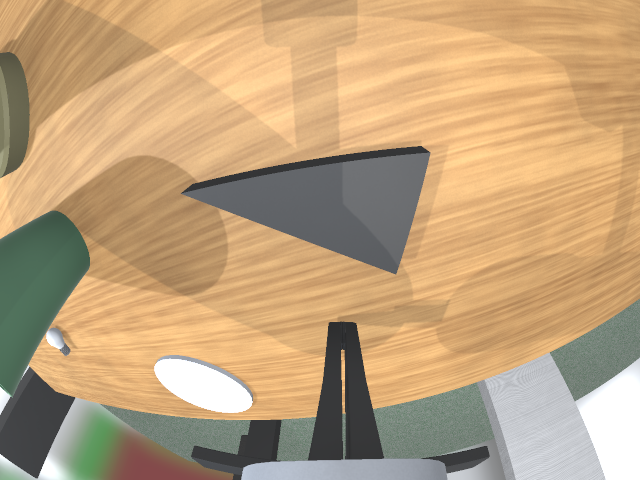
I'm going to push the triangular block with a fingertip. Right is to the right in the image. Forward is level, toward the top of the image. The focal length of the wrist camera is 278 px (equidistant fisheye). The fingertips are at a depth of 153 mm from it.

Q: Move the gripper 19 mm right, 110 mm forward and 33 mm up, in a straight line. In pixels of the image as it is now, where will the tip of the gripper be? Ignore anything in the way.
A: [431, 133]

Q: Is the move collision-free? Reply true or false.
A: true
